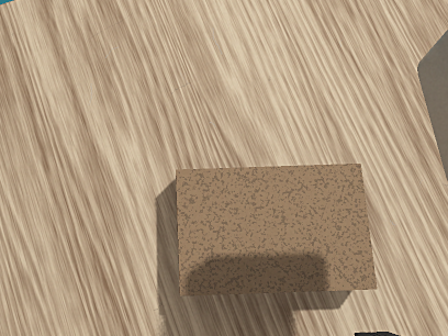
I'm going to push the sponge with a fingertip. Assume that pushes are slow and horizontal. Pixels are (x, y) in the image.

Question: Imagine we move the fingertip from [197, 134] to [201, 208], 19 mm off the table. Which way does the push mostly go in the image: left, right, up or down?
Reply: down

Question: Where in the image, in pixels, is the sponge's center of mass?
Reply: [268, 229]

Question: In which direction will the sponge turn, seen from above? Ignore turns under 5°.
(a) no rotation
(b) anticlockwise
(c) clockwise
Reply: b
